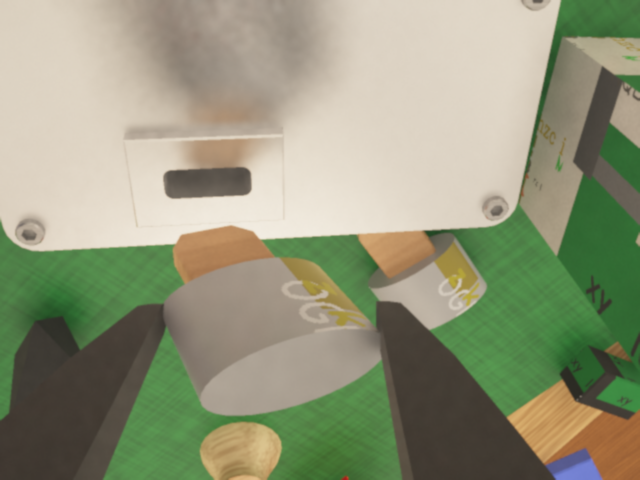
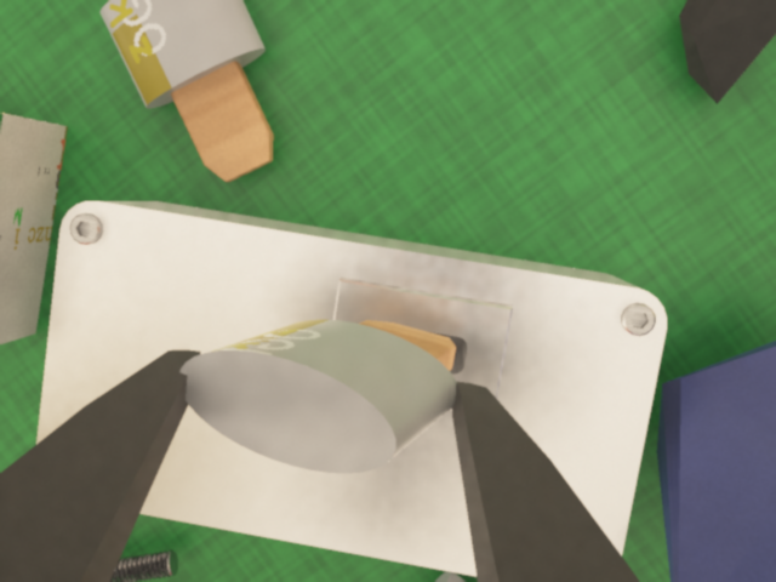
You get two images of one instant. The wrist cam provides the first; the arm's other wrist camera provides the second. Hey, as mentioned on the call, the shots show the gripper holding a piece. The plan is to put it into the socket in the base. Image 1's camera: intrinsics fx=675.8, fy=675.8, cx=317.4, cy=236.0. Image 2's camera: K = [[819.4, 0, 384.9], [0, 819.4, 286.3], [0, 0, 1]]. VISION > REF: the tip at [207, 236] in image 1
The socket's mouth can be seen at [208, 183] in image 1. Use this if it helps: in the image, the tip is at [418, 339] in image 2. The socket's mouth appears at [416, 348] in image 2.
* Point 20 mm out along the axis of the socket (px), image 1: [207, 236]
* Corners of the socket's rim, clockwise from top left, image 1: [161, 170], [251, 166], [252, 195], [165, 199]
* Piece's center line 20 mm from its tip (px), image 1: [241, 287]
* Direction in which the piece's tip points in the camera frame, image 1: [-0.43, -0.44, 0.79]
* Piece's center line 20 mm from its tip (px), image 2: [368, 365]
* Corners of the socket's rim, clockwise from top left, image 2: [370, 322], [469, 338], [462, 375], [364, 358]
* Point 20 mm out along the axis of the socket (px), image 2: [410, 371]
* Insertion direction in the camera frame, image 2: [0.08, -0.10, 0.99]
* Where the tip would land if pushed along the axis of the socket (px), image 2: [421, 326]
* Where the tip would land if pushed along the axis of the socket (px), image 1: [207, 200]

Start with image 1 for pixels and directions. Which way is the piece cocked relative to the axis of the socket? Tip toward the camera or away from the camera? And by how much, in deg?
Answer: 7° away

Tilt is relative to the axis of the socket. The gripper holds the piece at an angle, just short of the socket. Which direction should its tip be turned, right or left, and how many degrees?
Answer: Right, 18 degrees

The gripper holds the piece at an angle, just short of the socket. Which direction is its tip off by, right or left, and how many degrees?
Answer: Left, 18 degrees

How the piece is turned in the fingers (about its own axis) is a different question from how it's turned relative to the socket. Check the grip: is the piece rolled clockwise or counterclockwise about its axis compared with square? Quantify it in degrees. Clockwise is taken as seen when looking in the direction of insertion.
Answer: 2° clockwise

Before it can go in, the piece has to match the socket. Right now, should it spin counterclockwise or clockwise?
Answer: counterclockwise

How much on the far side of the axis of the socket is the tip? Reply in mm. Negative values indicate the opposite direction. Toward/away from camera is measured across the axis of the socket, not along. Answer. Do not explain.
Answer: 4.2

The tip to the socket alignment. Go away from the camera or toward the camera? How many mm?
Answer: 4.2 mm toward

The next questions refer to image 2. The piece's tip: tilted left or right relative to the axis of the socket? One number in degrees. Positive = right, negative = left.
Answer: 19
